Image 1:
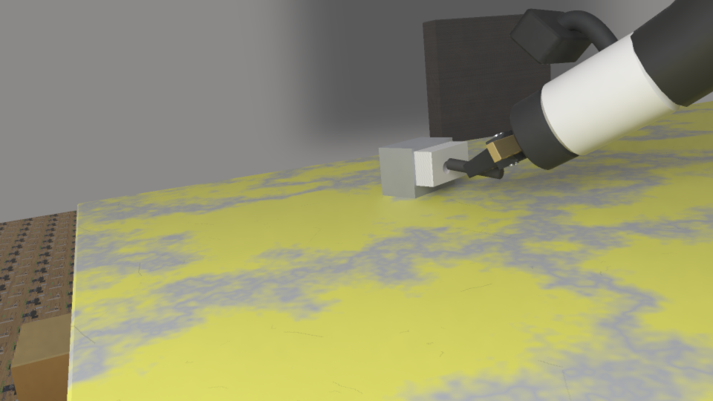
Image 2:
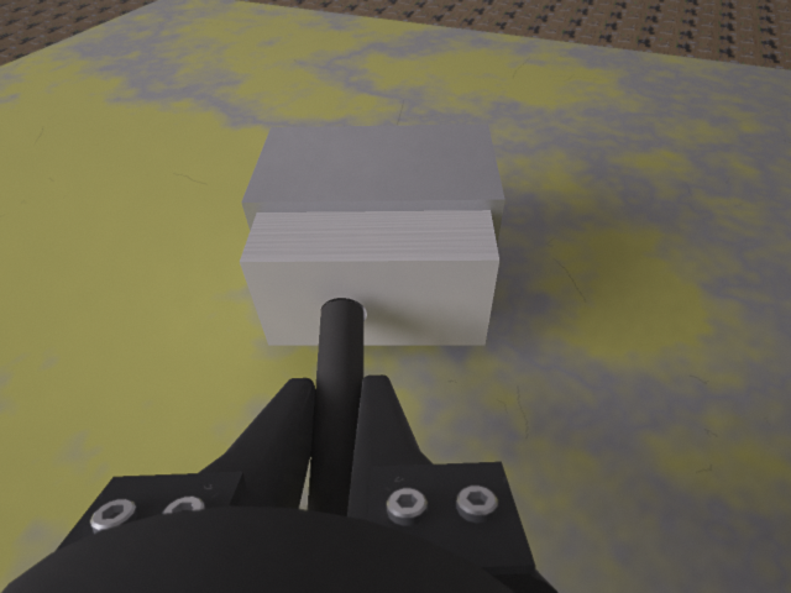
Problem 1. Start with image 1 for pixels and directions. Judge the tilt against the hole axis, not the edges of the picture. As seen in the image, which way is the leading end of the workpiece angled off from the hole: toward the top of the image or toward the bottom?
top
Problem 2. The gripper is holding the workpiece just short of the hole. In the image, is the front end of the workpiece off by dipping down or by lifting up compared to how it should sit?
up
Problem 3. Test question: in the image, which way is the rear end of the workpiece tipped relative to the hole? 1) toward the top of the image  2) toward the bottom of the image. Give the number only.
2
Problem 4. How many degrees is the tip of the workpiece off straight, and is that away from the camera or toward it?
4°, toward the camera
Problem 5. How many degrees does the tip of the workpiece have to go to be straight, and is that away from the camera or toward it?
4°, away from the camera
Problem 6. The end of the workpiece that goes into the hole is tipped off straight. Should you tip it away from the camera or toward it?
away
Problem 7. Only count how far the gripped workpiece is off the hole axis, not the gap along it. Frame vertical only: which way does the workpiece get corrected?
Toward the bottom
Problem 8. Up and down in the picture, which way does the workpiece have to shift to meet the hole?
Down
